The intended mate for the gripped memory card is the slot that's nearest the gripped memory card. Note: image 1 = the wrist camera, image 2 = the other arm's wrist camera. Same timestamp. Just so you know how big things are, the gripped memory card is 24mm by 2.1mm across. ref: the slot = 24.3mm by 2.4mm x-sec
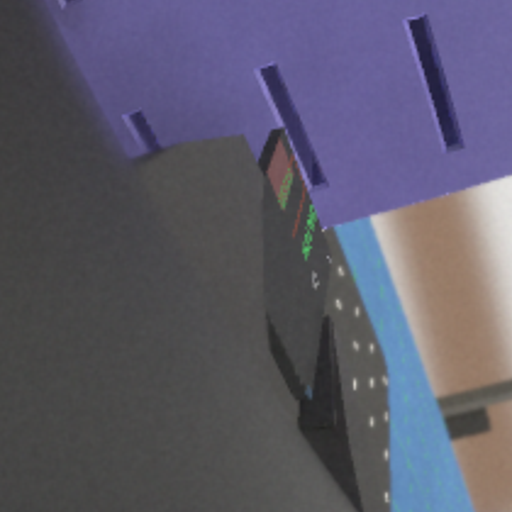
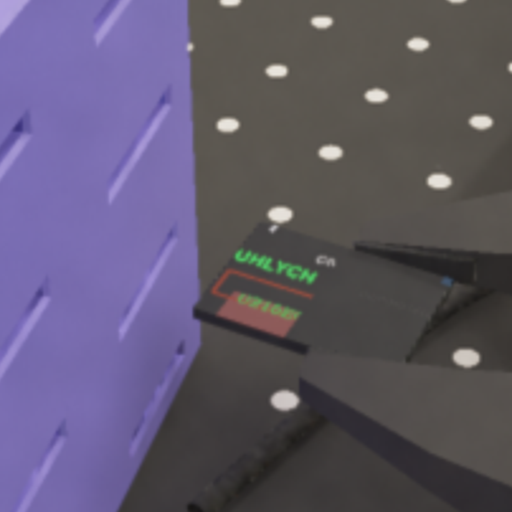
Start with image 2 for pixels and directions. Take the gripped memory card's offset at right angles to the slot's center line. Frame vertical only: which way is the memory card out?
Toward the top

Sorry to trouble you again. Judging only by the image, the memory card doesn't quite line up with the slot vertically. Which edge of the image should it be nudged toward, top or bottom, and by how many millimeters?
Bottom, 3.6 mm

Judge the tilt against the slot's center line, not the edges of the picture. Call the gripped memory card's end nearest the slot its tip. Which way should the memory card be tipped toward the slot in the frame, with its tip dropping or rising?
dropping

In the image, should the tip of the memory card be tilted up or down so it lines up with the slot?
down

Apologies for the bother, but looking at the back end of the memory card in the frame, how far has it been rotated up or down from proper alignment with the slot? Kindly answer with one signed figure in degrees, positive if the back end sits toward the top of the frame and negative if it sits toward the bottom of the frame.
-7°

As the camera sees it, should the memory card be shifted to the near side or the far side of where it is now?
the near side

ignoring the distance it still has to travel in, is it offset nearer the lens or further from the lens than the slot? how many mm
further from the lens, 4.4 mm

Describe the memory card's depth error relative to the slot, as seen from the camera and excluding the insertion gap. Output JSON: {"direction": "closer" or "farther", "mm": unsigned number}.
{"direction": "farther", "mm": 4.4}

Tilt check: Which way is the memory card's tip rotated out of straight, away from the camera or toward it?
The tip is rotated 4° away from the camera.
